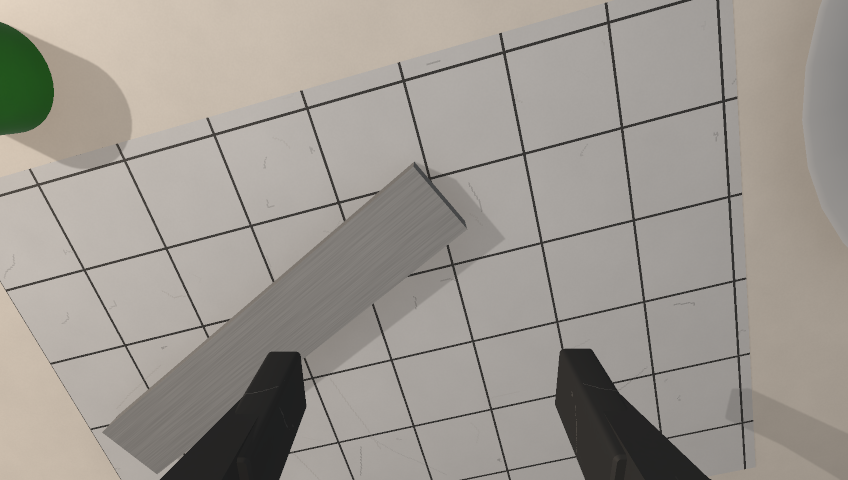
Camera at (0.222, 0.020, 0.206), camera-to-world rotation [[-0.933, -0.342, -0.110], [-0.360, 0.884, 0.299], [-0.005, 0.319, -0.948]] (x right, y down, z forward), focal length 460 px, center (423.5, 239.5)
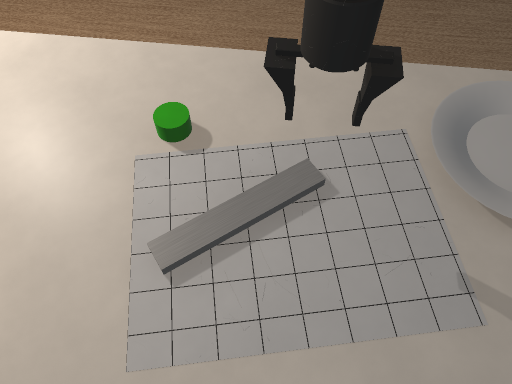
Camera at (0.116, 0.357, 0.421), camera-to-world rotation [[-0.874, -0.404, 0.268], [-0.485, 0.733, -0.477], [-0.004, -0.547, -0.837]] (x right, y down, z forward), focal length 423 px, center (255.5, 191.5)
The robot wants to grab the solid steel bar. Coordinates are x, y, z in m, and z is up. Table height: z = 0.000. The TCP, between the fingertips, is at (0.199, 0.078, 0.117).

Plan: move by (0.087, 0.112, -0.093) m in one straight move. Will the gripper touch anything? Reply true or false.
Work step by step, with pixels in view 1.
Path of the gripper's tip: (430, 378) to (168, 391)
Height above the table: 0.117 m to 0.025 m
Nothing is in the way.
Answer: false

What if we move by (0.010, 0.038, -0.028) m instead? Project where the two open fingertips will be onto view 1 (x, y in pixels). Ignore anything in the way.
(260, 412) and (447, 410)

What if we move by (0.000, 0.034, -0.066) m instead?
(322, 346) and (471, 344)

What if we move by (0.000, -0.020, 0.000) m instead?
(330, 306) and (598, 303)

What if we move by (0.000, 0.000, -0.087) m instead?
(358, 249) and (498, 247)

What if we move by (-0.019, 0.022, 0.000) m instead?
(351, 475) and (584, 473)
